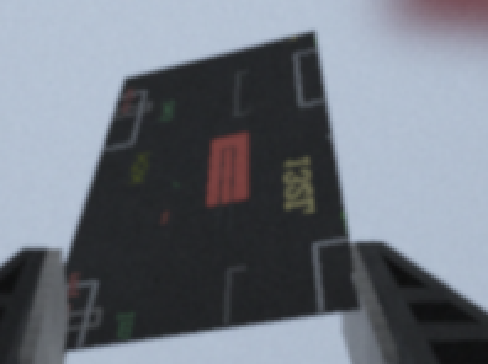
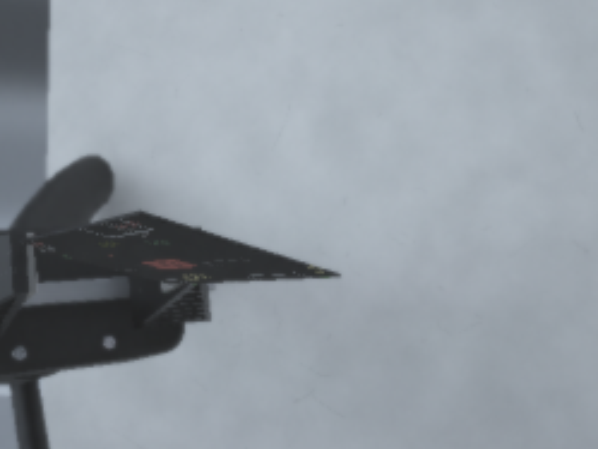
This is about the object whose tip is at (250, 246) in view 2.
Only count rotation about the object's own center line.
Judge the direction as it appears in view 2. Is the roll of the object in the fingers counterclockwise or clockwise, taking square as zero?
clockwise
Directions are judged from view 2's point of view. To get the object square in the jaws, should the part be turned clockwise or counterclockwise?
counterclockwise
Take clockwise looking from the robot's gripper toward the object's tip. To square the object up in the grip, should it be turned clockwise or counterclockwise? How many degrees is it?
clockwise, 17 deg
